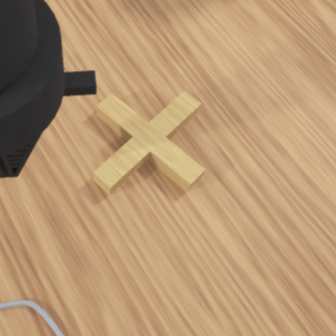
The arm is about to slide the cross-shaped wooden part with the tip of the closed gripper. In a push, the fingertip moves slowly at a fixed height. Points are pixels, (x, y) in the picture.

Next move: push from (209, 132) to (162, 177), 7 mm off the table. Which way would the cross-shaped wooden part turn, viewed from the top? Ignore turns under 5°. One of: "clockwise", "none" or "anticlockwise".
clockwise
